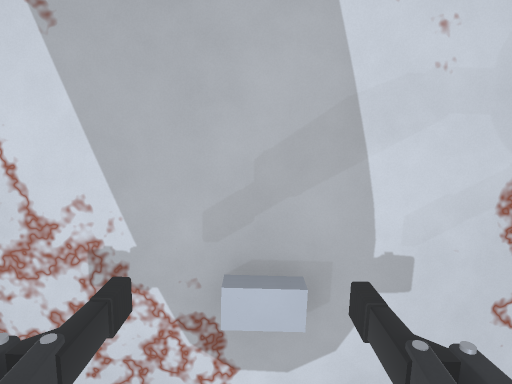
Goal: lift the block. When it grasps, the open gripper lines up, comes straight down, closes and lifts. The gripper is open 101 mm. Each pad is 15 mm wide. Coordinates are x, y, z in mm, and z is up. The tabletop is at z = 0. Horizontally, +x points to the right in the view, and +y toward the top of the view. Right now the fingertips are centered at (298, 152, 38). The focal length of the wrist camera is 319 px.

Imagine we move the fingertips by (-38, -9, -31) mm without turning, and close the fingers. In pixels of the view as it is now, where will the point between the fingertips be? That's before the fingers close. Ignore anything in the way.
(176, 285)

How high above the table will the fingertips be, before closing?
7 mm

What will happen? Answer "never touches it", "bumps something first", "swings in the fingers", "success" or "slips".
bumps something first
